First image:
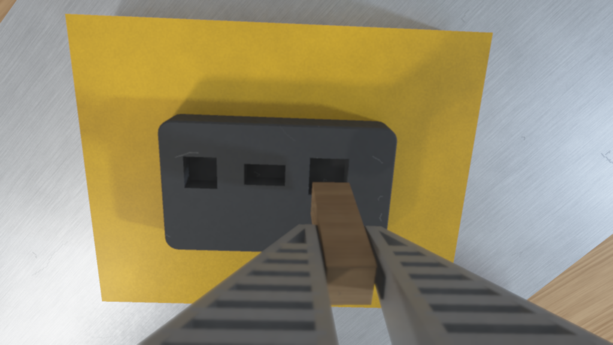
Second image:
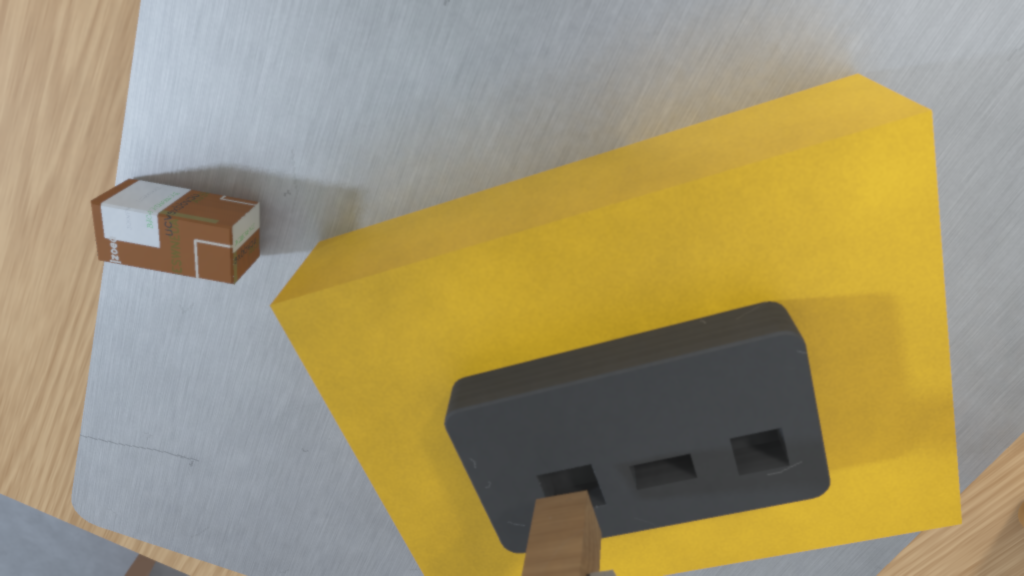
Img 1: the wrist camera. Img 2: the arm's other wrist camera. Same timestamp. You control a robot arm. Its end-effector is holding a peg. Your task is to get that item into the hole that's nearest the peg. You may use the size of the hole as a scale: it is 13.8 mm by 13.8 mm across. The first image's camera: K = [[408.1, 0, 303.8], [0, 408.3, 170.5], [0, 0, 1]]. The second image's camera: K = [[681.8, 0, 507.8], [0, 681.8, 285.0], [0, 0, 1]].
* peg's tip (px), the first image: (329, 197)
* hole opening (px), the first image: (328, 177)
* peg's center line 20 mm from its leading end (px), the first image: (337, 232)
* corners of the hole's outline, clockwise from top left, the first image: (309, 158), (348, 159), (345, 195), (308, 194)
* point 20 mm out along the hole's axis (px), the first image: (333, 197)
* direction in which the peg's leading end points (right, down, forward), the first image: [-0.06, -0.44, 0.89]
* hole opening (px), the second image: (572, 490)
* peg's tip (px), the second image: (569, 515)
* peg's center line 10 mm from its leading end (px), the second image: (565, 545)
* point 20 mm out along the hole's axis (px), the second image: (573, 556)
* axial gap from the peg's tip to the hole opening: 11.4 mm
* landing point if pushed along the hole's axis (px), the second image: (568, 480)
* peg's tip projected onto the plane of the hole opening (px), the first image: (327, 186)
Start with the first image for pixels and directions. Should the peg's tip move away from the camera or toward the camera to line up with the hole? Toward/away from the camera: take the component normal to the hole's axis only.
toward
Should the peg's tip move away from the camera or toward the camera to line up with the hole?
toward
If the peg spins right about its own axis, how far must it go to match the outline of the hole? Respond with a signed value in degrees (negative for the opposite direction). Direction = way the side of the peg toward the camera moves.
0
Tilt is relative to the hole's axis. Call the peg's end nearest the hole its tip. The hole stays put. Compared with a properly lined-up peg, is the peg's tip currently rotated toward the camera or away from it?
The tip is rotated 9° toward the camera.
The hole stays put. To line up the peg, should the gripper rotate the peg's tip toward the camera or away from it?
Rotate the tip 9° away from the camera.
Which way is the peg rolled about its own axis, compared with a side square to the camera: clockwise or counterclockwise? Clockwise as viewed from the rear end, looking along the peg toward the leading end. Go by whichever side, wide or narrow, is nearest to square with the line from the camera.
clockwise
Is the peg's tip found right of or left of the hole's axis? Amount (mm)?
1.1 mm left
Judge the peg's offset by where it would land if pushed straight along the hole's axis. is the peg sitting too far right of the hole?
no
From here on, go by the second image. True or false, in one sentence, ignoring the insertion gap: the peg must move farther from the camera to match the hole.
True, it must move farther from the camera.
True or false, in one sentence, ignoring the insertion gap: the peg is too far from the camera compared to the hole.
False, it is not too far from the camera.
